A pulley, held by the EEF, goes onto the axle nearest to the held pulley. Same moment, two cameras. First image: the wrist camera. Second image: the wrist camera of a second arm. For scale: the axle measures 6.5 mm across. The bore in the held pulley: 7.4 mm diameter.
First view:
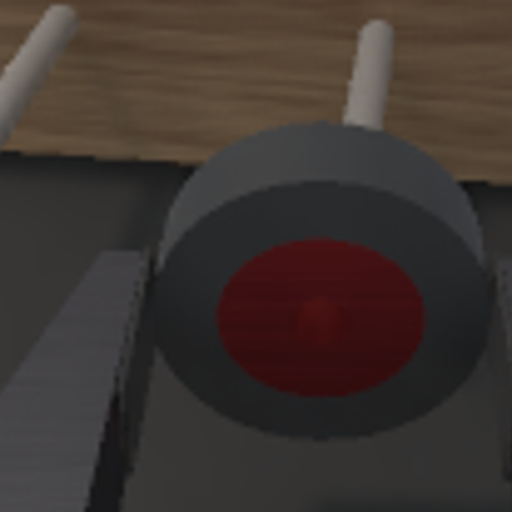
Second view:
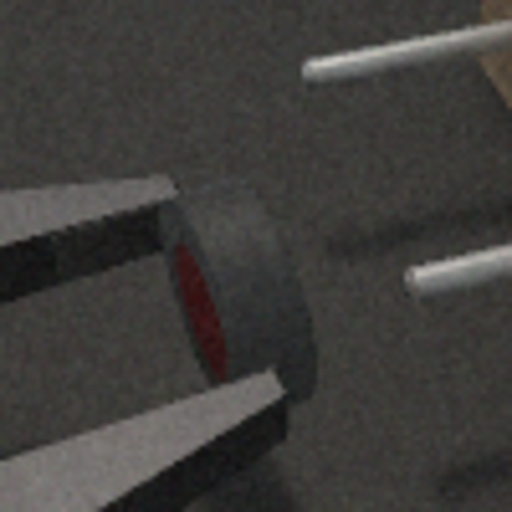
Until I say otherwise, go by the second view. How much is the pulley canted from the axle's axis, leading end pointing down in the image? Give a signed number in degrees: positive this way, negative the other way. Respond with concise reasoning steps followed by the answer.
Leading end at [272, 287]
10 mm back along its center line: [218, 306]
If it were straight, that would be at [216, 301]
The difference has a component of 5.4 px down in the image
At about 5.84 px/mm, that's 5.4 / 5.84 = 0.9 mm
Its rear end leans asin(0.9 / 10) = 5° that way, so its leading end points up in the image
So: -5
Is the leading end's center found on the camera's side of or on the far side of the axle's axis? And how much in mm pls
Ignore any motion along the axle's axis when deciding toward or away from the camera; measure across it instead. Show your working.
The second view: leading end at [272, 287], axle at [405, 288]
The first view: leading end at [321, 255], axle at [350, 195]
Let g be the gap along the axis, d the offset away from the second view's camera, and s the offset downward in the second view
s ≈ -5.6 mm
In the second view it looks 22.4 mm out along the axis: 0.96 g + 0.27 d = 22.4
In the first view it looks 8.2 mm out along the axis: 0.56 g + 0.7 d + 0.44 s = 8.2
Solving: g = 24.6 mm, d = -4.4 mm
So: camera's side, 4.4 mm
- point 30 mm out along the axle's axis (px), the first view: [328, 325]
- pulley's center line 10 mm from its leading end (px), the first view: [320, 306]
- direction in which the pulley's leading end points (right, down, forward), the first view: [0.03, -0.62, 0.78]
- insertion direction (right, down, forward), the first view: [0.14, -0.60, 0.79]
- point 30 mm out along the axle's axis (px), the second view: [244, 327]
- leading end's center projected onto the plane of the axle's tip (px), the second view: [404, 256]
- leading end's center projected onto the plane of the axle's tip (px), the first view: [341, 154]
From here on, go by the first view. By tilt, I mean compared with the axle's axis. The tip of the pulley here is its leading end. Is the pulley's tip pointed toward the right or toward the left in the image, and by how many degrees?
Toward the left, 6°
